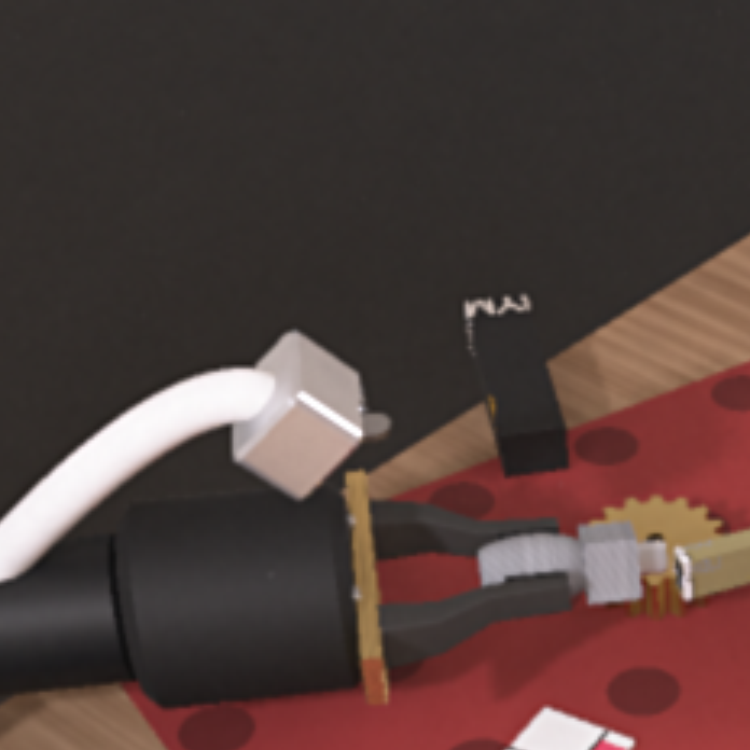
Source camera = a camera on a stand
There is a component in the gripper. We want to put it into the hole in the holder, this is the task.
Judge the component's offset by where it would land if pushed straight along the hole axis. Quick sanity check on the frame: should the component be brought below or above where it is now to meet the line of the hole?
Below
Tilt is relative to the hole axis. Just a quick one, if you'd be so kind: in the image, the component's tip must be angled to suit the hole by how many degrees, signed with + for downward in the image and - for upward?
-8°
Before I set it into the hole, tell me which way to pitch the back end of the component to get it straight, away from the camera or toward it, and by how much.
Toward the camera by 9°
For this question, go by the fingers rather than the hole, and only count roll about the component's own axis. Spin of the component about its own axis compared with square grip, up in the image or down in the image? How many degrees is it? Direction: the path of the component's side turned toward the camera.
Unclear from this view: probably between 39 deg up and 5 deg down. I'd look again from closer, or from another side.
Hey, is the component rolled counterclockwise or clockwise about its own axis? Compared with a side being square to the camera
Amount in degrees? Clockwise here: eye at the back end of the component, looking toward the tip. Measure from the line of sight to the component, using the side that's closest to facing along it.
Unclear from this view: probably between 54 deg clockwise and 10 deg clockwise. I'd look again from closer, or from another side.
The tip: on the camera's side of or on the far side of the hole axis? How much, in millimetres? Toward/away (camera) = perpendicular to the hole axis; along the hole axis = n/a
Can't tell exactly from this view: somewhere between 1 mm to the camera's side and 15 mm to the far side. I'd look again from closer, or from another side.
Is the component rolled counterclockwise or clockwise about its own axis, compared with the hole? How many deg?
Unclear from this view: somewhere between 6 deg counterclockwise and 50 deg counterclockwise. I'd look again from closer, or from another side.
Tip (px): (666, 556)
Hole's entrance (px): (679, 574)
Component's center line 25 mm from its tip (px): (584, 564)
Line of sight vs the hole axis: 75 deg
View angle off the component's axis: 84 deg
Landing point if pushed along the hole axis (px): (668, 555)
